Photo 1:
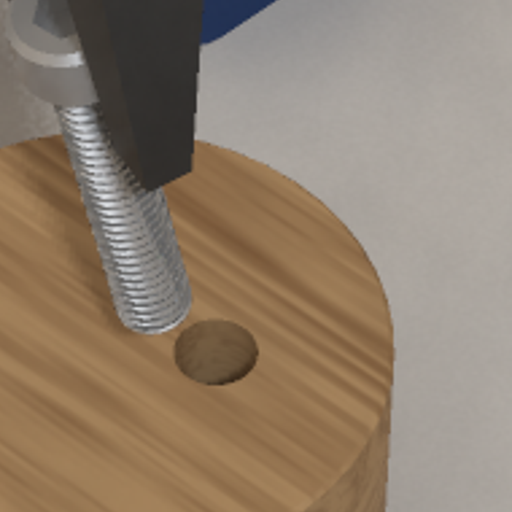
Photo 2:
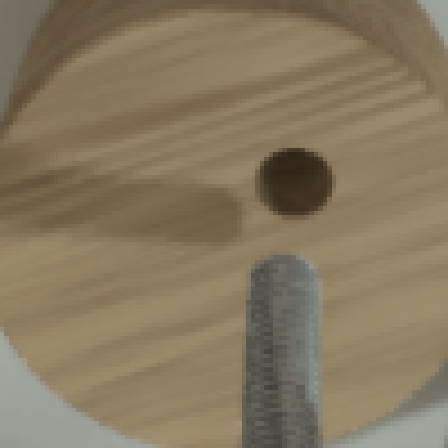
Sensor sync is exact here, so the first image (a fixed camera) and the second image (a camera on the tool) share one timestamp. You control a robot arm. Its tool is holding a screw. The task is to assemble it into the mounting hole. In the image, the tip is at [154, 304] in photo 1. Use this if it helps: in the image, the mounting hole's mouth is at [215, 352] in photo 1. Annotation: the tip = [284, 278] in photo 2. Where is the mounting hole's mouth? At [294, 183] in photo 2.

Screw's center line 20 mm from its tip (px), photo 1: [119, 183]
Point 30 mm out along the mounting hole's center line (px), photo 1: [217, 155]
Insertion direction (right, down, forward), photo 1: [-0.01, 0.70, 0.72]
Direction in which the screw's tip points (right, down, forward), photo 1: [0.16, 0.64, 0.75]
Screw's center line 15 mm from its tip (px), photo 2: [282, 375]
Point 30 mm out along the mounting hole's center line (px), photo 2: [298, 327]
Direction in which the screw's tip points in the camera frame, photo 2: [0.02, -0.68, 0.73]
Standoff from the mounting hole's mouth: 10.0 mm
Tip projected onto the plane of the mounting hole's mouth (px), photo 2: [283, 233]
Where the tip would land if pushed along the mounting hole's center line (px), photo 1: [155, 368]
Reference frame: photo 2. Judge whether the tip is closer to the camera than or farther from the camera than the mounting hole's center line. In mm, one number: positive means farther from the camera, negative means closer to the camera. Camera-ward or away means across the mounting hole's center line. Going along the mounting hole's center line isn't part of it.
+6.4
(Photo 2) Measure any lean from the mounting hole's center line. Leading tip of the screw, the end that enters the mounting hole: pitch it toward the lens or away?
Away
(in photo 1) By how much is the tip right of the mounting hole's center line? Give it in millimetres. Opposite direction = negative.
-6.1
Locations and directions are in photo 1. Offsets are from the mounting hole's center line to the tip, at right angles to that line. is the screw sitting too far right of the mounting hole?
no
